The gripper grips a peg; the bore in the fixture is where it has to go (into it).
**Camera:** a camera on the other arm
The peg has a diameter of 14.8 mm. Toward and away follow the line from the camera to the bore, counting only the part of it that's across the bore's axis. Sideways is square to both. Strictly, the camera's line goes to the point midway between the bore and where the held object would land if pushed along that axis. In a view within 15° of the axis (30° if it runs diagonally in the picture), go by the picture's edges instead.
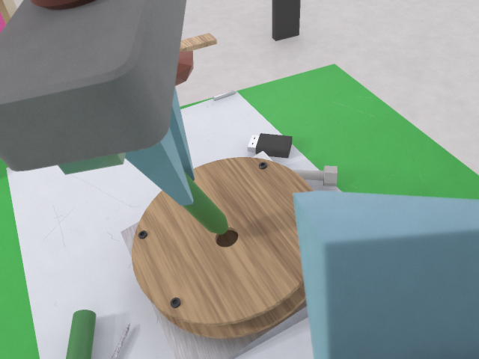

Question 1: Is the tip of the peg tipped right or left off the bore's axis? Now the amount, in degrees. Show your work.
Tip at [222, 228]
30 mm back along its center line: [200, 206]
If it were straight, that would be at [209, 200]
The difference has a component of 10.9 px left
At about 1.65 px/mm, that's 10.9 / 1.65 = 6.6 mm
Its rear end leans asin(6.6 / 30) = 13° that way, so its tip points right
Final answer: Right, 13 deg

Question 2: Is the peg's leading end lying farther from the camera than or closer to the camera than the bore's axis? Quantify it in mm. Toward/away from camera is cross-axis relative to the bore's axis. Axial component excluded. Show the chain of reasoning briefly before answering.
Tip at [222, 228], bore at [226, 237]
Gap along the axis ≈ 11.9 mm
Pushed straight in, it lands at [226, 238]
Its miss has a component of 0.9 px closer to the camera
Scale that way ≈ 1.18 px/mm
Offset = 0.9 / 1.18 = 0.8 mm
Final answer: Closer, 0.8 mm

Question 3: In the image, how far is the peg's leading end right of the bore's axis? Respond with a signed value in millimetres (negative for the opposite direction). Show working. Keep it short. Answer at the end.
Tip at [222, 228], bore at [226, 237]
Gap along the axis ≈ 11.9 mm
Pushed straight in, it lands at [226, 238]
Its miss has a component of 0.6 px left
Scale that way ≈ 1.47 px/mm
Offset = 0.6 / 1.47 = 0.4 mm
Final answer: -0.4

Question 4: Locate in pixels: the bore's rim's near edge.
[230, 245]

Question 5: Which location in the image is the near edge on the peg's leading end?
[224, 233]

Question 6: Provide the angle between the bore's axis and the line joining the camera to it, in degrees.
37 deg
